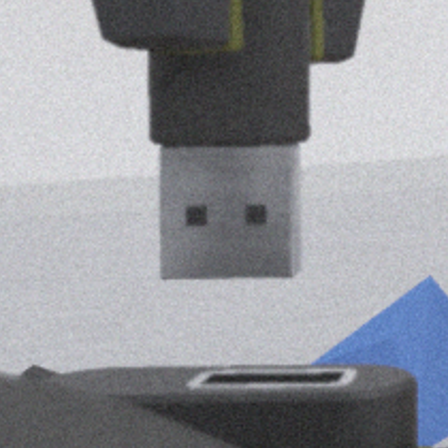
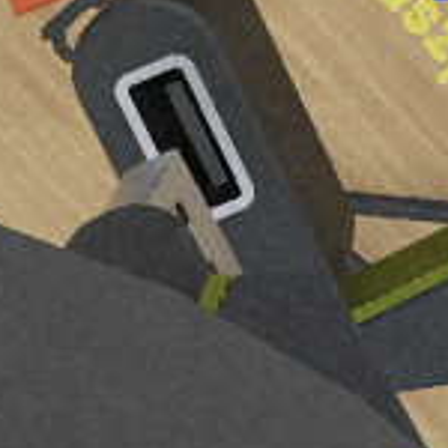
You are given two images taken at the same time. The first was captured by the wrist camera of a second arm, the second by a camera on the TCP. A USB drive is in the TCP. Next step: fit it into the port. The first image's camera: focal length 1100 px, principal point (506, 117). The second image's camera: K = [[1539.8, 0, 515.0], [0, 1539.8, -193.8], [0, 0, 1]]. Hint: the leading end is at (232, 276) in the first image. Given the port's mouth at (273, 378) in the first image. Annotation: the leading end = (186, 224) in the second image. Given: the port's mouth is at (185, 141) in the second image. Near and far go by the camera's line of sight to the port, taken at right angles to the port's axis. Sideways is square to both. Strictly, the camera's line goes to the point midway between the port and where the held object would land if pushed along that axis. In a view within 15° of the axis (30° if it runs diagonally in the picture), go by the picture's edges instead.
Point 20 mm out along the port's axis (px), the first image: (271, 159)
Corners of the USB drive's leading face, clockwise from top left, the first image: (158, 280), (172, 274), (302, 272), (294, 278)
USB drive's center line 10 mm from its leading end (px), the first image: (231, 166)
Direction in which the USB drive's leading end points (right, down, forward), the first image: [0.01, 1.00, -0.02]
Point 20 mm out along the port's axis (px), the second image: (128, 246)
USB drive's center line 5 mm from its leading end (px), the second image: (173, 252)
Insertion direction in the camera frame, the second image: [-0.01, -0.15, 0.99]
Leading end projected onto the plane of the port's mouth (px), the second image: (209, 176)
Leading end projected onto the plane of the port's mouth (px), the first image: (233, 380)
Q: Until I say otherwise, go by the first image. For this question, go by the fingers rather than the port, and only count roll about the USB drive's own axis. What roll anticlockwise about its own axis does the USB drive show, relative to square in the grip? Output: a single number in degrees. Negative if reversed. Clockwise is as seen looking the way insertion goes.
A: 23
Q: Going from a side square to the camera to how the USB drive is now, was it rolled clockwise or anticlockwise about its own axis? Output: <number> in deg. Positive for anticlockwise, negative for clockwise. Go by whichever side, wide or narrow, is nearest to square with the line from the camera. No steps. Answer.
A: -13
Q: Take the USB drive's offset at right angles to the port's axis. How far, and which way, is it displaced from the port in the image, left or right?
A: 4 mm left
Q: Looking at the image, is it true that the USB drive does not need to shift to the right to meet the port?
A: No
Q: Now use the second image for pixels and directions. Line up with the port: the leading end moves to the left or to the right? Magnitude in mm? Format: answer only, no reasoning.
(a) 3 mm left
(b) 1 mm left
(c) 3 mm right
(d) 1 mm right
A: a
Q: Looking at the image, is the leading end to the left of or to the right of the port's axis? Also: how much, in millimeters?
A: Right, 3 mm
